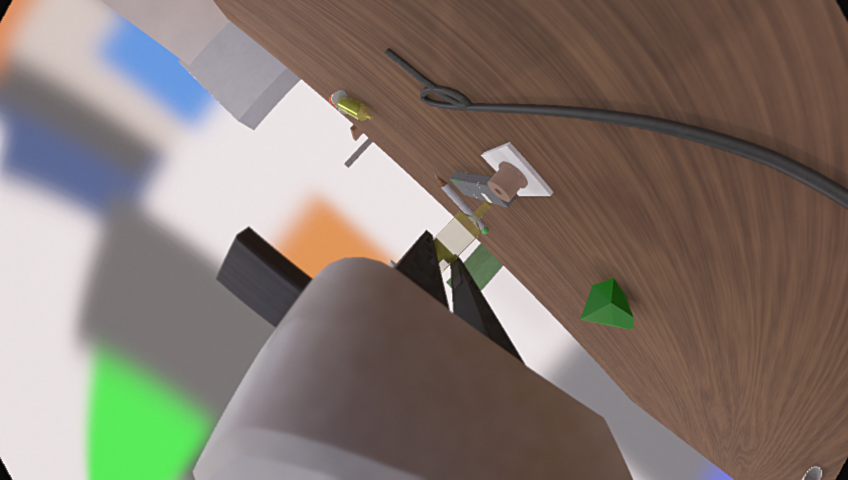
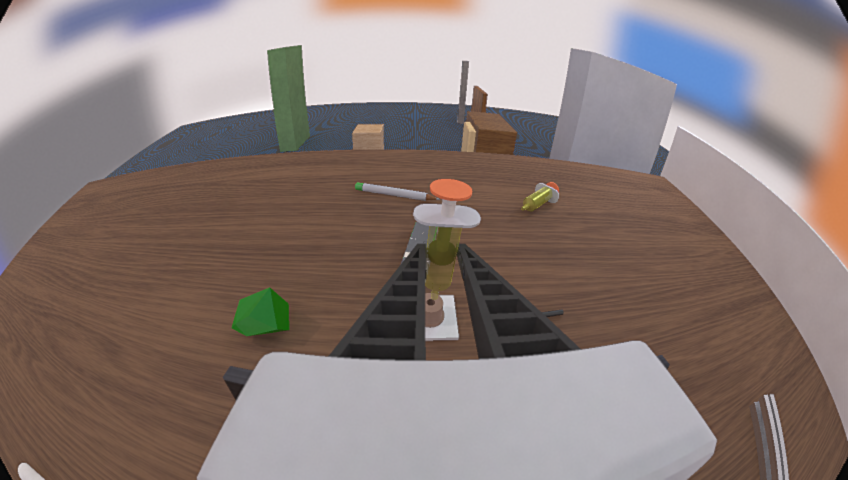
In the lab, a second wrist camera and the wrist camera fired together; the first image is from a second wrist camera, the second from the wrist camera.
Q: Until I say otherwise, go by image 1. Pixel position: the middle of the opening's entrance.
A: [498, 191]
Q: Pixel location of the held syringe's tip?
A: [488, 203]
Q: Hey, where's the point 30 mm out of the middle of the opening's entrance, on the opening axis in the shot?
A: [466, 229]
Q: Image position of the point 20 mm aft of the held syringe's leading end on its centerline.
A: [464, 228]
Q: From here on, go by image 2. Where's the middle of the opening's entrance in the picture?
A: [430, 302]
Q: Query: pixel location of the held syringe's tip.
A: [434, 297]
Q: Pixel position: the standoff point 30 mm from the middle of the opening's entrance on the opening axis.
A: [433, 271]
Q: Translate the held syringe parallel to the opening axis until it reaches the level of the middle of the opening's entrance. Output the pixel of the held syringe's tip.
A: [433, 308]
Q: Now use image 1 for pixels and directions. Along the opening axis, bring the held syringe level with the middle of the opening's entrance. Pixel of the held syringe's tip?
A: [500, 189]
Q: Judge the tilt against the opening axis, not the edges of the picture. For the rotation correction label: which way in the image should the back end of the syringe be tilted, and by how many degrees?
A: Right, 3°
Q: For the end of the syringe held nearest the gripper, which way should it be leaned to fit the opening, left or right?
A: right
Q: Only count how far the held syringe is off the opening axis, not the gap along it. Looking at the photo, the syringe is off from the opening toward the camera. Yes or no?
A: Yes
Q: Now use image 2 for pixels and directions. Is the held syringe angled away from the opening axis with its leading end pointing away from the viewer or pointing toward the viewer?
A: Toward
